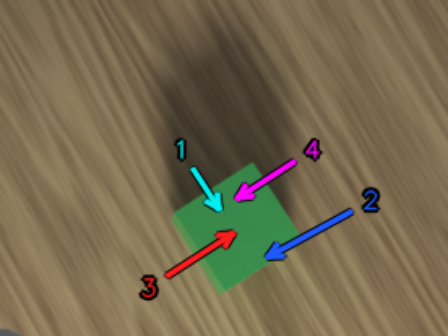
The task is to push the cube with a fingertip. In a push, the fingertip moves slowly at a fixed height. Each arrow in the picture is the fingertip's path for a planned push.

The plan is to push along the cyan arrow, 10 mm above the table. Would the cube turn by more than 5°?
No

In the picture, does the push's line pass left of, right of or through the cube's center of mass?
Through it

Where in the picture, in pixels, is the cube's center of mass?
(235, 230)

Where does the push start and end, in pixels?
From (193, 169) to (219, 208)
